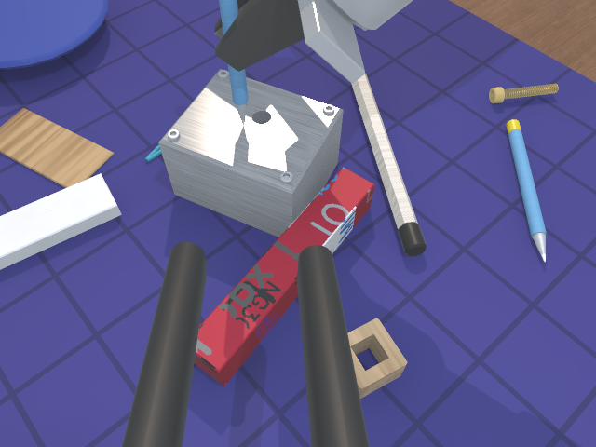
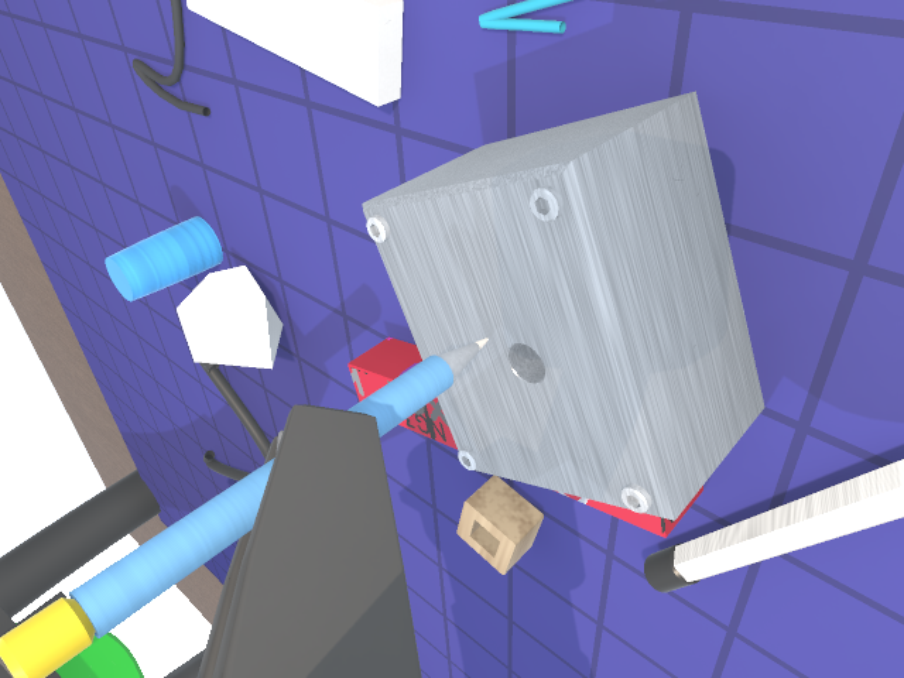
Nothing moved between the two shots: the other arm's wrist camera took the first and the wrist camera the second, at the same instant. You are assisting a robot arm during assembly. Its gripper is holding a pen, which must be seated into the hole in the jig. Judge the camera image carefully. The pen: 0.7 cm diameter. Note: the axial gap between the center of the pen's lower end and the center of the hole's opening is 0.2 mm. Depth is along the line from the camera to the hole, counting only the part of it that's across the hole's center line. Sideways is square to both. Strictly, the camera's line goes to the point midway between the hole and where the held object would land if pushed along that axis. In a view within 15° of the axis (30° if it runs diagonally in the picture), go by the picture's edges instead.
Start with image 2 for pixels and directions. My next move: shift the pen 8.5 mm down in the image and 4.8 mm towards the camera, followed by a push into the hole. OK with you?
Not yet. Tilt the pen's rear end 4° away from the camera, pivoting on its leading end. Then make that move, and push it straight in.
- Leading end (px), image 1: (243, 124)
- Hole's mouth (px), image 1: (261, 116)
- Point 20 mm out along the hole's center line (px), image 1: (259, 84)
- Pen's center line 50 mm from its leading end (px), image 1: (231, 29)
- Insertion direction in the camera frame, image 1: [0.01, 0.56, 0.83]
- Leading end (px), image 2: (487, 339)
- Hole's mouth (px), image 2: (525, 364)
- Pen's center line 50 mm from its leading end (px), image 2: (289, 474)
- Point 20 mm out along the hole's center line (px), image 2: (457, 418)
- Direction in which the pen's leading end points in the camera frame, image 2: [0.65, -0.42, 0.63]
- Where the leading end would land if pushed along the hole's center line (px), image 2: (487, 338)
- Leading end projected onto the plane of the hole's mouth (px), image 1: (243, 124)
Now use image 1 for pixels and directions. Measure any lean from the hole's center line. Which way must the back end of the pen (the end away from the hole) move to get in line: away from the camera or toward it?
Toward it
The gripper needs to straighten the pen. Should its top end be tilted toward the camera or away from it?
toward
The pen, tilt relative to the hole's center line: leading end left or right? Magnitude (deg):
Right, 1°
